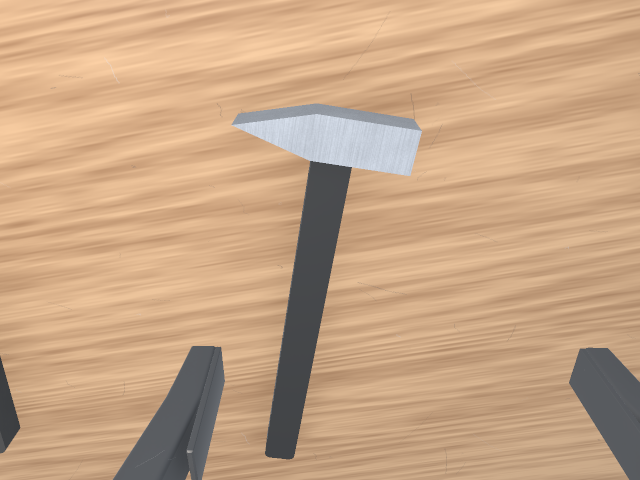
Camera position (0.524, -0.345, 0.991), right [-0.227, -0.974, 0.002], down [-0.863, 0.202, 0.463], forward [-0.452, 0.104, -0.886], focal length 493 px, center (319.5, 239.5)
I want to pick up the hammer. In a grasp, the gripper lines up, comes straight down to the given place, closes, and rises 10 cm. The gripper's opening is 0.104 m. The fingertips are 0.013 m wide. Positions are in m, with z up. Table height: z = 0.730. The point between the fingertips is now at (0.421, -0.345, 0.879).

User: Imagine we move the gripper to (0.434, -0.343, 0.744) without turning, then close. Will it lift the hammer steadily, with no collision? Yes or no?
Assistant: Yes

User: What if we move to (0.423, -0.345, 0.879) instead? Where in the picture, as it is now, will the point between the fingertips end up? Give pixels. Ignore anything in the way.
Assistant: (397, 357)

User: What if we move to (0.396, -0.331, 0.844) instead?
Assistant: (359, 357)
